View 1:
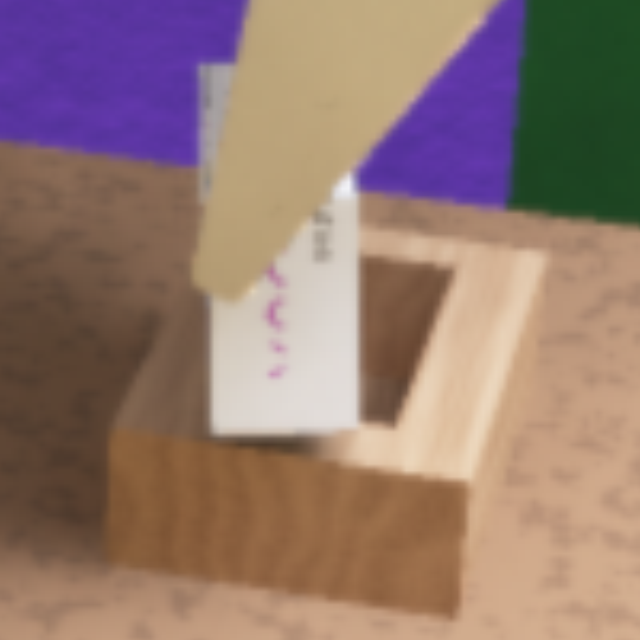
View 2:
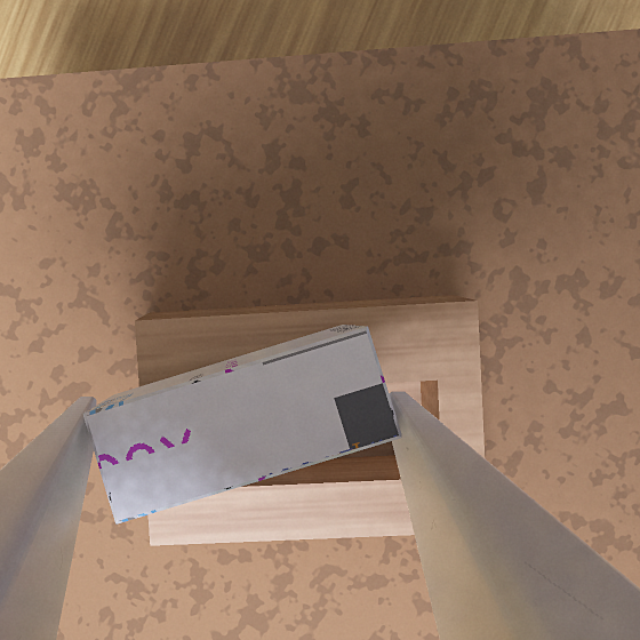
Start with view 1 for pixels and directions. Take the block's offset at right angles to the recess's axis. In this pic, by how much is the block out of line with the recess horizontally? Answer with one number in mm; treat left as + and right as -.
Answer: +9.3 mm
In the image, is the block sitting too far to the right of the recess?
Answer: No
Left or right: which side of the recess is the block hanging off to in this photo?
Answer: left
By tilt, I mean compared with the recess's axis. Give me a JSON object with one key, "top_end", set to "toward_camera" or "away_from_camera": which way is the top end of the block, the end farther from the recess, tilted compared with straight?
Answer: {"top_end": "away_from_camera"}
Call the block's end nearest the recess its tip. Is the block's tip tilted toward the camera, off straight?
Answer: Yes.
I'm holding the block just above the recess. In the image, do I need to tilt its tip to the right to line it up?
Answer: No
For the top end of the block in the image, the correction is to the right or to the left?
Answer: right
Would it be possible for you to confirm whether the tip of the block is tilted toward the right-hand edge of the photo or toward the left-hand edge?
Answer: It is tilted toward the right-hand edge.
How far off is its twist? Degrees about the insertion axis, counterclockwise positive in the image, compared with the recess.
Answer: +14
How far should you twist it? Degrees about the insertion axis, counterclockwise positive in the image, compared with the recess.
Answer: -14
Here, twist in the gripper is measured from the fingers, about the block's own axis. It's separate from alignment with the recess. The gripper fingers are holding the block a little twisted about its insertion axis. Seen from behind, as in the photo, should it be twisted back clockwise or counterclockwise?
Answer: Clockwise
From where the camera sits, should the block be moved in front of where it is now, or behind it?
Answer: behind
